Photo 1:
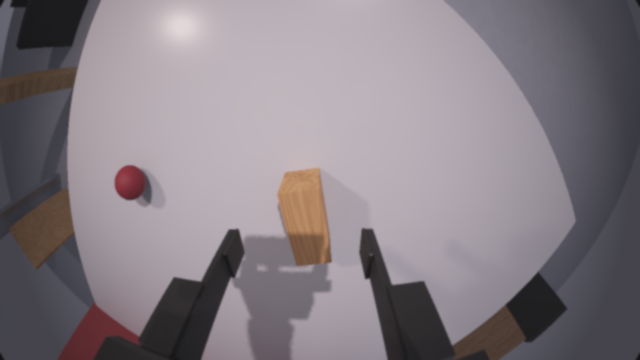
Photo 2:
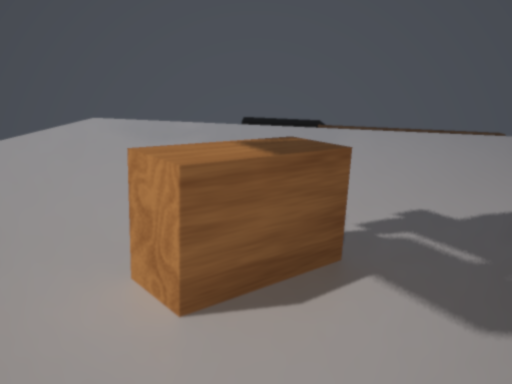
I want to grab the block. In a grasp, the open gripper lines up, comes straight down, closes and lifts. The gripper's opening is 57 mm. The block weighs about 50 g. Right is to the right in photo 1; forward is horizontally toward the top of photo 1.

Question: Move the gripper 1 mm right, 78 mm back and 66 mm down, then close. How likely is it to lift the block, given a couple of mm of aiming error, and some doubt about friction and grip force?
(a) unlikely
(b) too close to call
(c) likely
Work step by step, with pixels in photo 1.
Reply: Open fingertips: (279, 263) and (342, 262)
Their height above the table: 29 mm
Way in: clear.
Between the pads: nothing. They close 2 mm to the side of it.
Answer: a

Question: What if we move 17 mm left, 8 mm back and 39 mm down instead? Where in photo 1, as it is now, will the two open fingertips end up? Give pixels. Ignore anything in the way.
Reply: (237, 213) and (322, 213)

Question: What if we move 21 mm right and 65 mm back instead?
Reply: (293, 316) and (379, 312)
